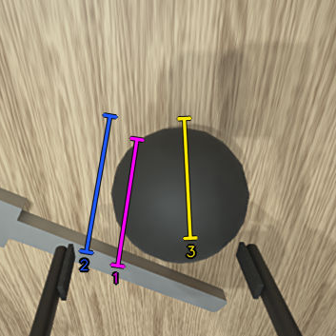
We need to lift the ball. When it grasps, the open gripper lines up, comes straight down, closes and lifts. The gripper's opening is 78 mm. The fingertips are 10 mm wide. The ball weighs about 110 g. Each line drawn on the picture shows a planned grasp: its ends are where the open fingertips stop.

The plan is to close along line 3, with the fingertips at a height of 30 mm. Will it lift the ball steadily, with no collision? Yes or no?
Yes
